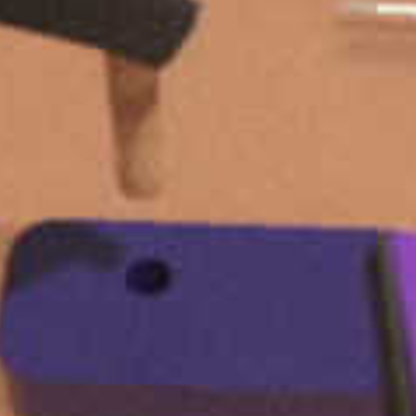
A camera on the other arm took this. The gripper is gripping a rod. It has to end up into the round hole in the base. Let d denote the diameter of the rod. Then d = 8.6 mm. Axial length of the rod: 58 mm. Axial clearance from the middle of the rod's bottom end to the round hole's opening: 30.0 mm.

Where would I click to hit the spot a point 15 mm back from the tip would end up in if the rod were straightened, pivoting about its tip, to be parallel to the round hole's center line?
x=136, y=127
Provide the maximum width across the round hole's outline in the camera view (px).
47
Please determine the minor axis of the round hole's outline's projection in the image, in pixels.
38
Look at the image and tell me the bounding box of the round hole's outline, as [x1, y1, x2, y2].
[125, 257, 172, 296]
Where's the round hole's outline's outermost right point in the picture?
x=172, y=274
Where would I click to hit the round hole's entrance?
x=148, y=276
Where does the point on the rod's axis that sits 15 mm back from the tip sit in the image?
x=136, y=127
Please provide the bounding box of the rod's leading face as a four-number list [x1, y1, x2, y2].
[118, 165, 164, 200]
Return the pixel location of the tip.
x=141, y=182
